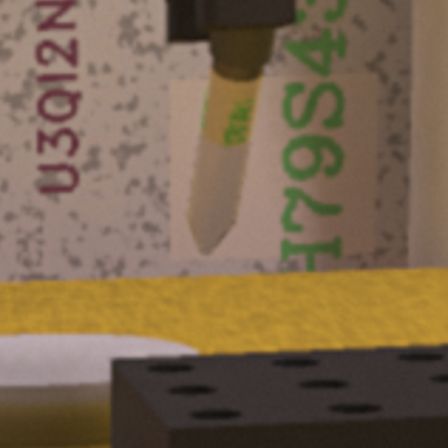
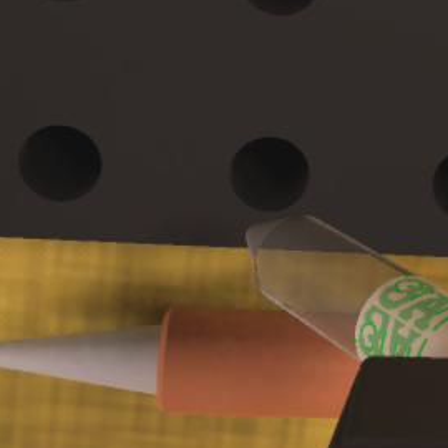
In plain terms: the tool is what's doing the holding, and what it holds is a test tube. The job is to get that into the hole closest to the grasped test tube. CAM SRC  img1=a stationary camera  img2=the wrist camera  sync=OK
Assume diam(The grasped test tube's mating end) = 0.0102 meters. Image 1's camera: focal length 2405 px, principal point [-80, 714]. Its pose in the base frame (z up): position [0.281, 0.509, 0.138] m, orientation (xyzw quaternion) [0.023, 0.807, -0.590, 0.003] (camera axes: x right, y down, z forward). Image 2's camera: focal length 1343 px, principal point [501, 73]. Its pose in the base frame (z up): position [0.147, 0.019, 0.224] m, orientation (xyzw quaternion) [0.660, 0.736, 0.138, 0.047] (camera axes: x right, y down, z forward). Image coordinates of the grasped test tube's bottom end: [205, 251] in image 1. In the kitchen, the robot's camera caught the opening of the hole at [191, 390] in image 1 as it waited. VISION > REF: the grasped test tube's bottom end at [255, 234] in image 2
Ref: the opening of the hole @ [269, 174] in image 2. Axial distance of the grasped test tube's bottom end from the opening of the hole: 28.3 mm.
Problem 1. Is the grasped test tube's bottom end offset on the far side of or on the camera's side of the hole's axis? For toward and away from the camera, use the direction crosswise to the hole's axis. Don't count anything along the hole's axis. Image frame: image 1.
far side
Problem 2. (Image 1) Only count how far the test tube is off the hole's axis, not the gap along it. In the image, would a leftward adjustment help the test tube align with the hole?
Yes
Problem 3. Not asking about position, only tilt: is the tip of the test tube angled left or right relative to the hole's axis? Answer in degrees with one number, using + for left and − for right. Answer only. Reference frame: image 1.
8
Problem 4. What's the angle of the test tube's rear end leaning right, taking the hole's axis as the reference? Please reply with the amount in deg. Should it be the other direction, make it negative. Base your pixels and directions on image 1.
8
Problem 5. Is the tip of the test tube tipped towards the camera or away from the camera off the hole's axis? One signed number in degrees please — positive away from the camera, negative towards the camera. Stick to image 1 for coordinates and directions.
31
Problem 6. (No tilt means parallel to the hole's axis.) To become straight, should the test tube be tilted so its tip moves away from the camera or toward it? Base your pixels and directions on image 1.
It should be tilted so its tip moves toward the camera.
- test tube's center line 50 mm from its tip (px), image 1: [242, 40]
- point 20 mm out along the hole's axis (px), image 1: [191, 293]
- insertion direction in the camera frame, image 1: [0.03, 0.95, 0.30]
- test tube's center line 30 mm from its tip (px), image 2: [401, 326]
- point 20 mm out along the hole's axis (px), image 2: [261, 229]
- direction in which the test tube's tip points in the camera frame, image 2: [-0.62, -0.21, 0.75]
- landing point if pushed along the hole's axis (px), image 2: [268, 155]
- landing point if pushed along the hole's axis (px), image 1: [204, 389]
